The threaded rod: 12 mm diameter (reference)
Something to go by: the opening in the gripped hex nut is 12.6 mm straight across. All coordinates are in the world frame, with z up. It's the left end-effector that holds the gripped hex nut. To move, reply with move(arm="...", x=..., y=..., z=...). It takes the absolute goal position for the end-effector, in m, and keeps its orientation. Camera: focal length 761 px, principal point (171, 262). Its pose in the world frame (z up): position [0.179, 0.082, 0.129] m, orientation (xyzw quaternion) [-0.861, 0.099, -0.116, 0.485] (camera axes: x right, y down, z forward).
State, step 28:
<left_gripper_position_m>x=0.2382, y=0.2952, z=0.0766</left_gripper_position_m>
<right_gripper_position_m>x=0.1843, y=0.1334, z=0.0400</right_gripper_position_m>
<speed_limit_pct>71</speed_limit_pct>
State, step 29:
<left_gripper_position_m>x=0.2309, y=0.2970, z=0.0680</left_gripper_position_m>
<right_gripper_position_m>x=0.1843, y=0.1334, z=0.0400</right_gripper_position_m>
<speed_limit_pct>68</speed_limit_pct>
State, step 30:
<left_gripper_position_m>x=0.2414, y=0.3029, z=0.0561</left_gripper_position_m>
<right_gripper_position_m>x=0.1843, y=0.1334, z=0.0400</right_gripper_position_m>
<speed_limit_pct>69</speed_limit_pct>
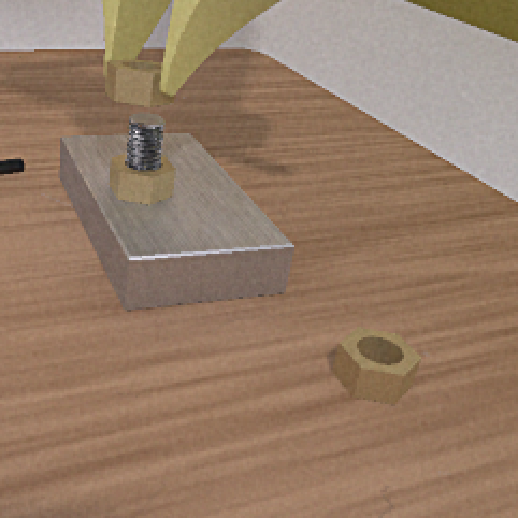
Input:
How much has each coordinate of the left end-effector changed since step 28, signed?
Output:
x=0.0032, y=0.0077, z=-0.0205
